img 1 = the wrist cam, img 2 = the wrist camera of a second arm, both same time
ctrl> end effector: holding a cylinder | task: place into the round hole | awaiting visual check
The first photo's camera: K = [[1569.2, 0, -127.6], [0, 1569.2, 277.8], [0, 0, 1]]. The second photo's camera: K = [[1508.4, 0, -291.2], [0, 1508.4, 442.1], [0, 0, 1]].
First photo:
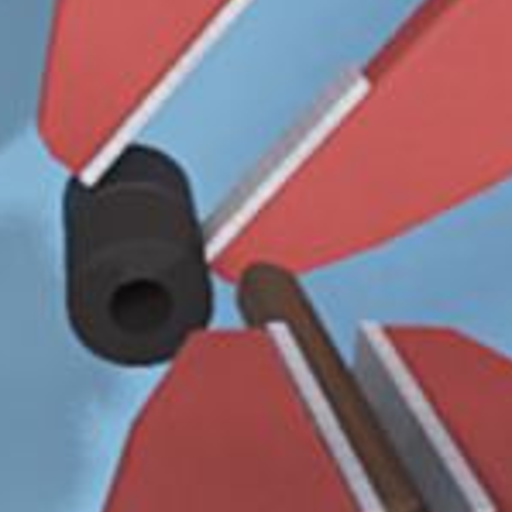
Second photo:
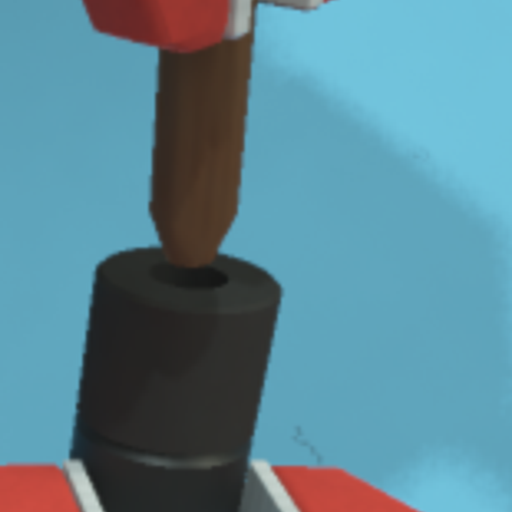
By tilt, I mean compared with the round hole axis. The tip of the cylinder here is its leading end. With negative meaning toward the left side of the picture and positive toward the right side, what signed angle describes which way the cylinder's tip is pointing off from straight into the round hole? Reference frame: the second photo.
+5°

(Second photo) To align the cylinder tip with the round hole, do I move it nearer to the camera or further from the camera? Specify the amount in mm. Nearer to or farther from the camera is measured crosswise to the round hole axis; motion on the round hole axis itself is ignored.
Further, 11.4 mm

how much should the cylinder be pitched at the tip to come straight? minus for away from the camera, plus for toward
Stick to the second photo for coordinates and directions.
+5°

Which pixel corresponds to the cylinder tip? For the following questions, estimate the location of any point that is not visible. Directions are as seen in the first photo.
(258, 275)

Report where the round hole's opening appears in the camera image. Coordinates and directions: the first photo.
(140, 306)

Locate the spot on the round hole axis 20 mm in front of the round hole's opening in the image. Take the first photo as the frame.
(155, 424)

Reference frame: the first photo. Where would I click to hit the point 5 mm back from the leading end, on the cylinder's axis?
(272, 303)

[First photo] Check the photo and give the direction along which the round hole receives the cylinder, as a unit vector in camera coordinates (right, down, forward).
[0.09, -0.46, 0.88]

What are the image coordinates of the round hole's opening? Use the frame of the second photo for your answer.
(188, 275)

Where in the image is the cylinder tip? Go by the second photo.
(189, 257)

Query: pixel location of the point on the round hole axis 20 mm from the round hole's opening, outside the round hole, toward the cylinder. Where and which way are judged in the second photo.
(233, 5)

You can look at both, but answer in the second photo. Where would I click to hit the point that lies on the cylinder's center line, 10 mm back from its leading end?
(200, 115)

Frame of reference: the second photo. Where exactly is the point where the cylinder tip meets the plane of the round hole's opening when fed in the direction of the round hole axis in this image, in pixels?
(177, 329)

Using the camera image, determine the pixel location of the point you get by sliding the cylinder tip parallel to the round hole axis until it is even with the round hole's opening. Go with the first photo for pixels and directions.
(250, 249)

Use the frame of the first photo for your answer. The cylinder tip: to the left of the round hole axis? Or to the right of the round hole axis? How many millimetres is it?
Right, 10.7 mm

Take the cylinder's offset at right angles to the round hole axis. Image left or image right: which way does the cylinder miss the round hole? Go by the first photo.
Image right
